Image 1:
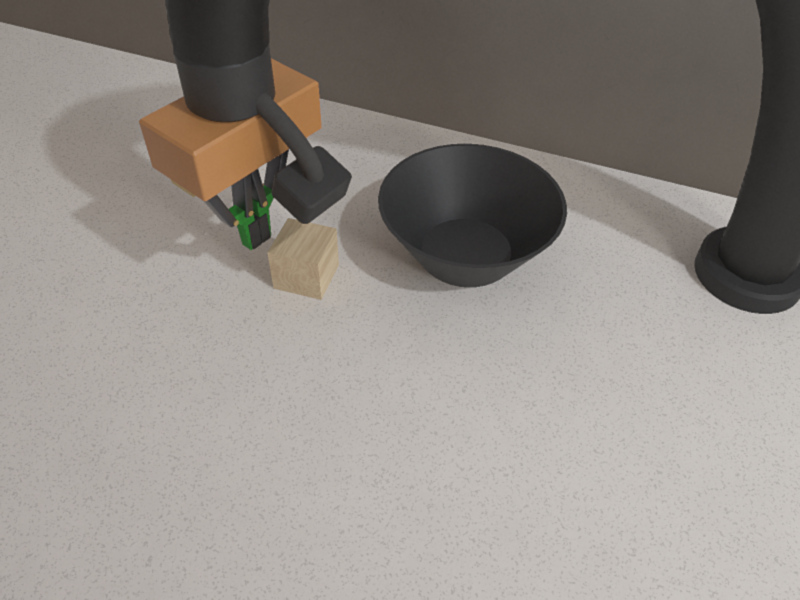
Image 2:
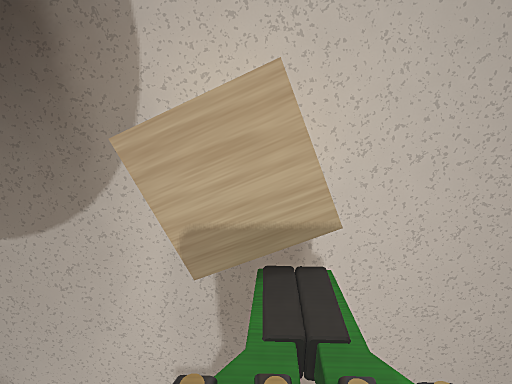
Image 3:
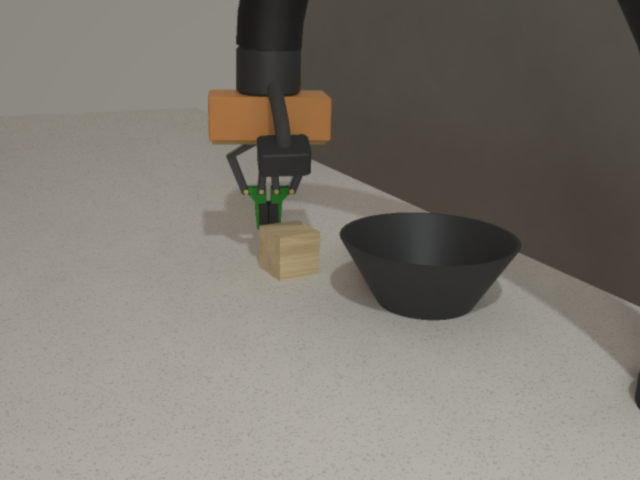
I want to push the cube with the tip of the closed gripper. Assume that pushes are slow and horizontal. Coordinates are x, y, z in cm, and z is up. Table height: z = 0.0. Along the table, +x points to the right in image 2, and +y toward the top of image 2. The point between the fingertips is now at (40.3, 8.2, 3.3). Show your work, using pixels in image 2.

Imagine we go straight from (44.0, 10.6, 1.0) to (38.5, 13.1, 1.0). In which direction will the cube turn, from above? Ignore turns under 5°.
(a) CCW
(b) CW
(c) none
Center of mass: (238, 163)
Path: (390, 190) to (240, 119)
Looking along the push, its line passes 1.1 cm right of the center of mass.
Pushing on the right turns it counterclockwise.
Answer: a
